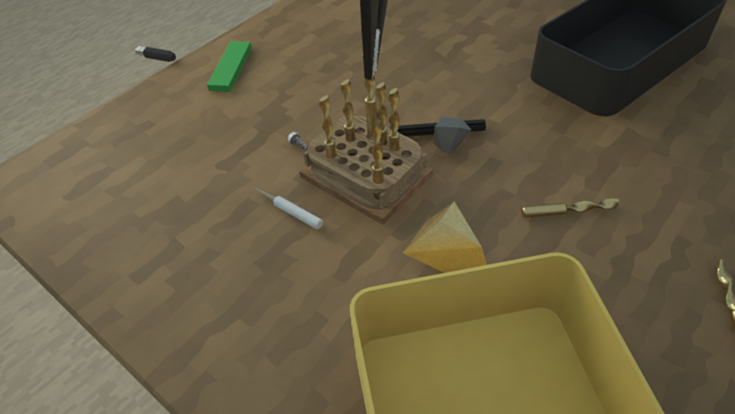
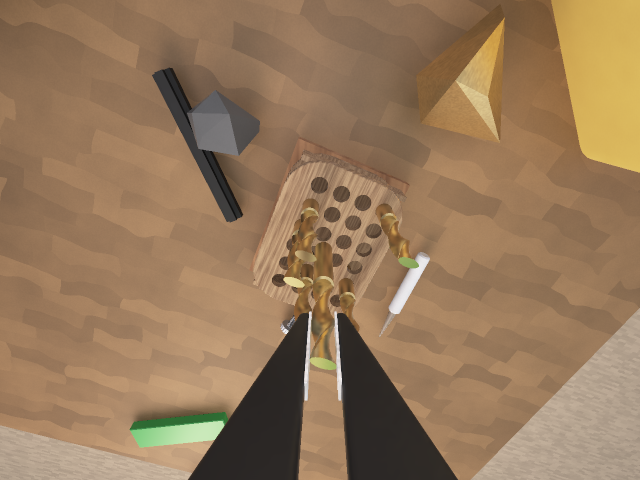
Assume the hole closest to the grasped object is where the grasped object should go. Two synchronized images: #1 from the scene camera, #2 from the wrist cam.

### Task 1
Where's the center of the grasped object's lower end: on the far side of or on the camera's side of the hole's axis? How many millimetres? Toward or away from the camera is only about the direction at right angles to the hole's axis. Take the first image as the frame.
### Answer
0 mm

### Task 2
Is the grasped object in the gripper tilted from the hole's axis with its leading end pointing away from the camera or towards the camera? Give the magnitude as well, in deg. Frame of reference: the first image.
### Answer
0.0 deg

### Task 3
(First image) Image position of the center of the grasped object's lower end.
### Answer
x=372, y=133

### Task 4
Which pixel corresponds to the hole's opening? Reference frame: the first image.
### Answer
x=373, y=150

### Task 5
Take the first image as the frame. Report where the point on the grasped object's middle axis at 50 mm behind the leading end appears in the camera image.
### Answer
x=369, y=82

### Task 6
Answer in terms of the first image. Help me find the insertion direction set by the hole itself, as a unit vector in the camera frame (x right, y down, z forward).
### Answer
[0.05, 0.67, 0.74]

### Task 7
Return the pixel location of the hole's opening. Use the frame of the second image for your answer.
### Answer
x=323, y=234

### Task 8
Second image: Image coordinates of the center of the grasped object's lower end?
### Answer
x=323, y=249

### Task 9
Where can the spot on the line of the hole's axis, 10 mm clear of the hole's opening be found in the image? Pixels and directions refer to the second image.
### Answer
x=323, y=241

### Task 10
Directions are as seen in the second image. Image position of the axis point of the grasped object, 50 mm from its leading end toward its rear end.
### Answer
x=323, y=307

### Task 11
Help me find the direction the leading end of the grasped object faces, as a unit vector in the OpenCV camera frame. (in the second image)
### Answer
[0.00, -0.41, 0.91]

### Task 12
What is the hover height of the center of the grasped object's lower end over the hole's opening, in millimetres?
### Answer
19 mm

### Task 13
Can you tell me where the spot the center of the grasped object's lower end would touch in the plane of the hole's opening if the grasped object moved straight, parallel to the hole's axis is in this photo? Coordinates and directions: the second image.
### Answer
x=323, y=234

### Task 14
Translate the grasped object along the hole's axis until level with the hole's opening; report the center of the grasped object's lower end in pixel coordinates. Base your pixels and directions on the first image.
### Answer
x=373, y=150
